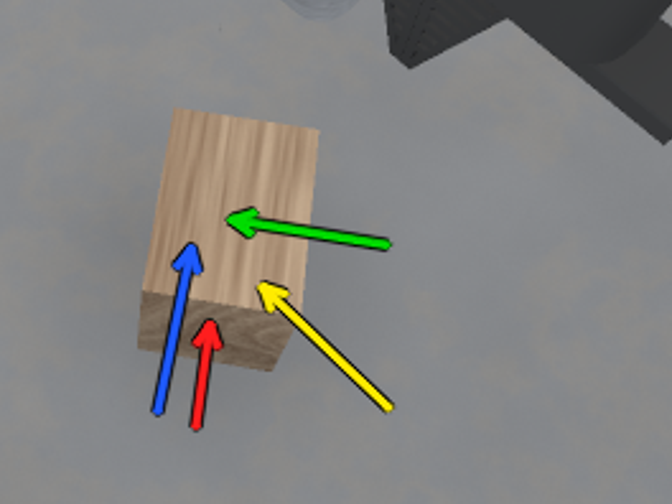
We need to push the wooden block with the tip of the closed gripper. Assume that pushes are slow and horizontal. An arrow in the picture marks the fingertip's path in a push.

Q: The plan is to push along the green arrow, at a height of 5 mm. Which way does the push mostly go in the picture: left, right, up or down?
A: left

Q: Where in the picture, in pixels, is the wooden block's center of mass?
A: [224, 243]

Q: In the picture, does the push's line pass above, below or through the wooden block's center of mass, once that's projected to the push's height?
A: Above it

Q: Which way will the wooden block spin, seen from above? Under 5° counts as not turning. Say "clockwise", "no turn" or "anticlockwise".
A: anticlockwise
